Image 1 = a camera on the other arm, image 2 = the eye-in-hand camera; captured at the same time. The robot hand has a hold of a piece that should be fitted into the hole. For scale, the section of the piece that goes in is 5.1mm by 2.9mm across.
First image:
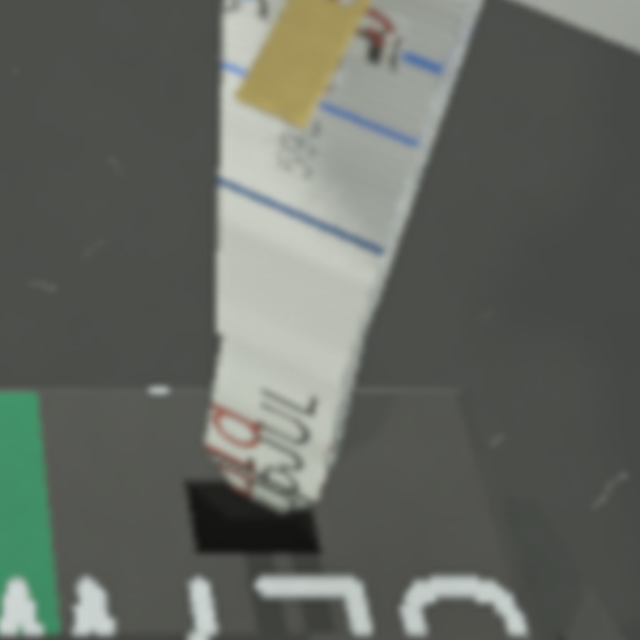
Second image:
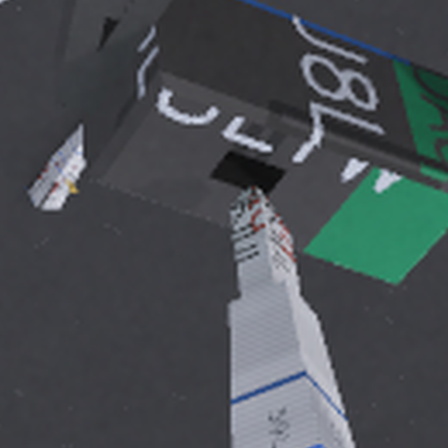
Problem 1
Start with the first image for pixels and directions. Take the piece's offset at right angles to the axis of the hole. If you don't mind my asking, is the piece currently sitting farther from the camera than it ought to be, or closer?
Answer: closer

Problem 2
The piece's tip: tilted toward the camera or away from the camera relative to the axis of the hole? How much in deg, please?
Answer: 0 degrees

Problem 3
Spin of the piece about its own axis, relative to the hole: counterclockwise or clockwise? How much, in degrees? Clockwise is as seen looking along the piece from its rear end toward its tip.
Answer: clockwise, 31 degrees

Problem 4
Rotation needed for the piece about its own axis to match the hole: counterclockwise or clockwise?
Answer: counterclockwise
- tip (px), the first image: (264,487)
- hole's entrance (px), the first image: (252,516)
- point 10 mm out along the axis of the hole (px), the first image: (277,383)
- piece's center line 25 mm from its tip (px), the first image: (337,106)
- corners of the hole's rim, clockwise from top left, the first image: (183,480), (307,480), (322,553), (195,553)
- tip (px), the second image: (256,196)
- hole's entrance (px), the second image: (248,173)
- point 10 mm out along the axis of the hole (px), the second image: (261,261)
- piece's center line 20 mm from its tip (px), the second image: (285,390)
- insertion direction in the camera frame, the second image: [0.00, -0.60, 0.80]
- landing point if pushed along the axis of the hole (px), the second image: (251,168)
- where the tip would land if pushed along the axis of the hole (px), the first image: (256,530)

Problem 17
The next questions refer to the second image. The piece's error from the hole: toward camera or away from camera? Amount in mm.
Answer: Toward camera, 0.6 mm.

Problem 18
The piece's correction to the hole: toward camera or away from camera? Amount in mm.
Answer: Away from camera, 0.6 mm.
